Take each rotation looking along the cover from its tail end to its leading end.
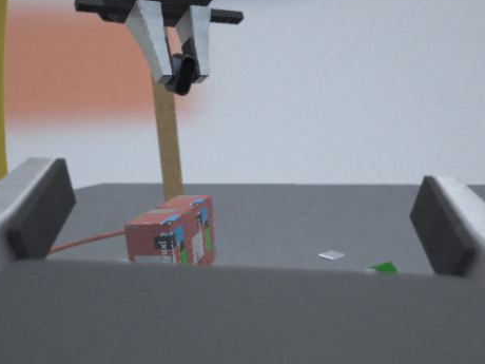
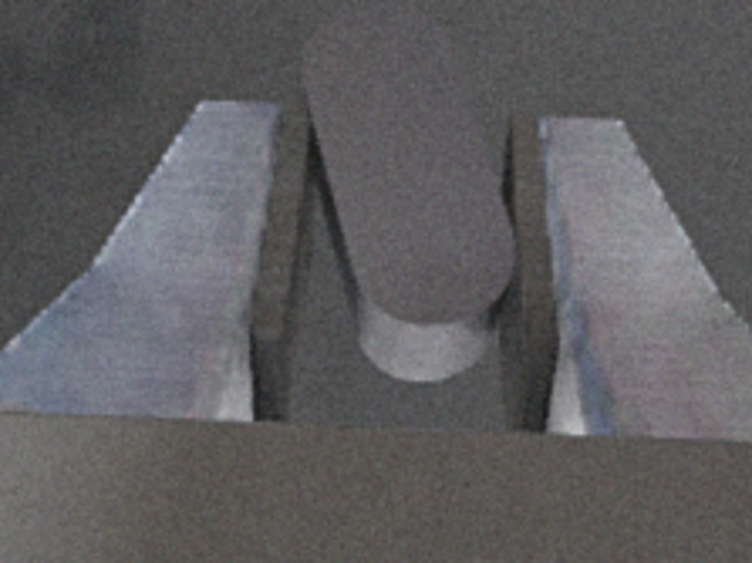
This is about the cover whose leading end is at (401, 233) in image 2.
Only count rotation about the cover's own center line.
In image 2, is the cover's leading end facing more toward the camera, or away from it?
away
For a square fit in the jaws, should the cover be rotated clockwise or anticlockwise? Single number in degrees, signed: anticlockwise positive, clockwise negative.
-17
